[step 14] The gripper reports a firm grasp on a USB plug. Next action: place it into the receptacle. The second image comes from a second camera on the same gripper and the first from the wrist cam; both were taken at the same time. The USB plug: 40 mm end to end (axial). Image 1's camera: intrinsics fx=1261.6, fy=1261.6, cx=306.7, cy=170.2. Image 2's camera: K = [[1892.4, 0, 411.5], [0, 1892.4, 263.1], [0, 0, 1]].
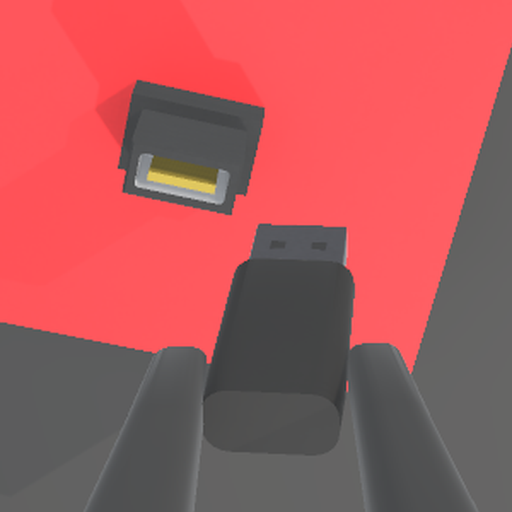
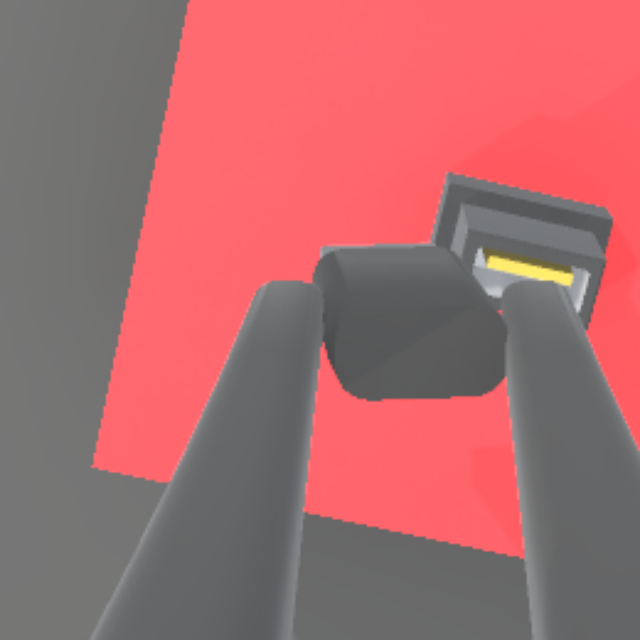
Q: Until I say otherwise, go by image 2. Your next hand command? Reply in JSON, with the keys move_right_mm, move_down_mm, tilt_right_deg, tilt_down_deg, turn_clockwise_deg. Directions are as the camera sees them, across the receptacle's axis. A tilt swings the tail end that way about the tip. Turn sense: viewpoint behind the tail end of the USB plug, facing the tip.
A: {"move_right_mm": 16.8, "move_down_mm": 4.5, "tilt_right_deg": -5, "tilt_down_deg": 4, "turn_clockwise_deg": 13}
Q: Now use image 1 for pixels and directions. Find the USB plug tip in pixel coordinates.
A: x=302, y=238
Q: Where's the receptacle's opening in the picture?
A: x=182, y=179
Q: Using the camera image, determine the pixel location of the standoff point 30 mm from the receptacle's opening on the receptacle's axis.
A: x=158, y=277
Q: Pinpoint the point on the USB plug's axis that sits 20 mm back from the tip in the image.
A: x=288, y=321
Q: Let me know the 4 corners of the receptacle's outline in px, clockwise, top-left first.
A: x=140, y=152, x=230, y=171, x=222, y=205, x=133, y=186
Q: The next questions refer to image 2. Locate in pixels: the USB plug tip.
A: x=377, y=265
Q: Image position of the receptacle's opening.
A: x=529, y=280
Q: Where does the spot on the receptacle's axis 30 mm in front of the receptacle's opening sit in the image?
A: x=557, y=364
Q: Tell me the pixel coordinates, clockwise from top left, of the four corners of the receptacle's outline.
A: x=478, y=245, x=590, y=271, x=578, y=315, x=467, y=290
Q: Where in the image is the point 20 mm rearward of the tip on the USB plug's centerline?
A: x=397, y=304
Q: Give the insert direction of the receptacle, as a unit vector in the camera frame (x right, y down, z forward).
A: [-0.03, -0.25, 0.97]
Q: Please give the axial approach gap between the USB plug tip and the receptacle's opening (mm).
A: 10.0
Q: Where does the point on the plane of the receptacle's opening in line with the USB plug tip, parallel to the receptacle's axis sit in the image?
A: x=376, y=241
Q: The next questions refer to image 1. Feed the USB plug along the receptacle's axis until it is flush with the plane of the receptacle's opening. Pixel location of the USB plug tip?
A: x=302, y=208
